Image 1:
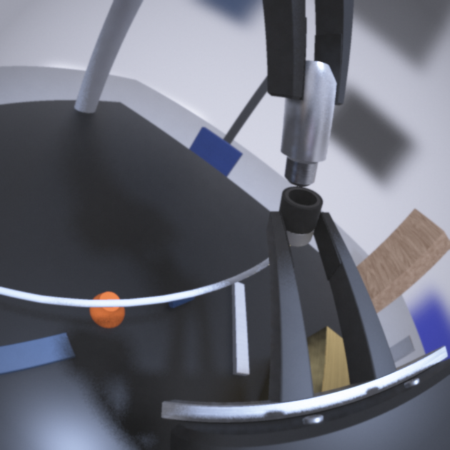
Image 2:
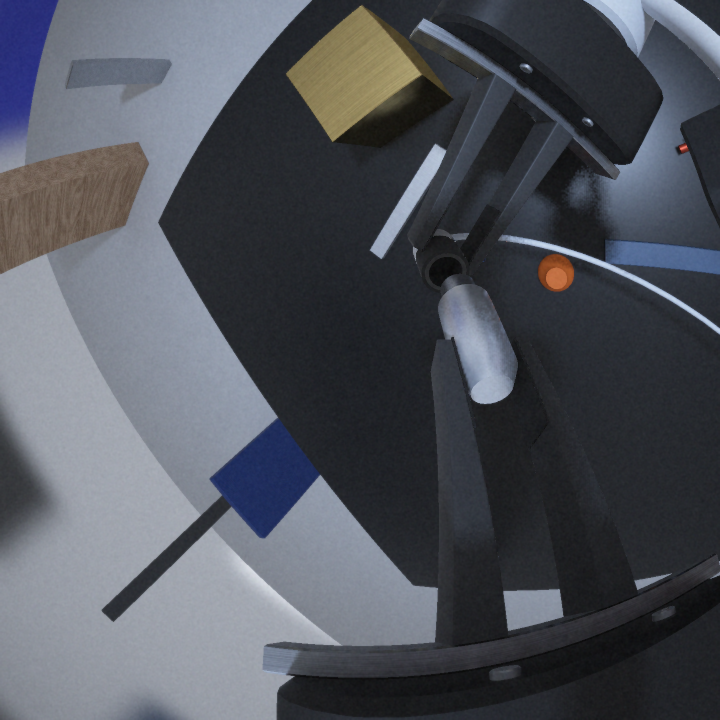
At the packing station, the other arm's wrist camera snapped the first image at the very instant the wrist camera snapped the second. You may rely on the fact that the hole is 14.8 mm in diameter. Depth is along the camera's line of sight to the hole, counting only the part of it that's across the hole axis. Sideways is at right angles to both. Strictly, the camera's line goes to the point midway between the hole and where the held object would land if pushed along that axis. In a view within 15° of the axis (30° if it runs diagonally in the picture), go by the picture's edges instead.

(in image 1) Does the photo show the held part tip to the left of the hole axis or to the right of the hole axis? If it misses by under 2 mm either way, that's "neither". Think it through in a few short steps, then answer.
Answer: Tip at [298, 182], hole at [302, 197]
Gap along the axis ≈ 8.1 mm
Pushed straight in, it lands at [295, 196]
Its miss has a component of 6.9 px left
Scale that way ≈ 2.02 px/mm
Offset = 6.9 / 2.02 = 3.4 mm
Final answer: left

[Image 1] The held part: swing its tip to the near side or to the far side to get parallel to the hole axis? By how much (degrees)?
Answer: far side, 3°
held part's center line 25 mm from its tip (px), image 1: [306, 129]
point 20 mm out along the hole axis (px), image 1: [310, 159]
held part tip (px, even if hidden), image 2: [456, 285]
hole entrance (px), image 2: [445, 272]
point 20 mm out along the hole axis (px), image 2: [457, 297]
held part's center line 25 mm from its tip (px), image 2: [471, 325]
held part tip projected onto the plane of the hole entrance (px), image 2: [452, 276]
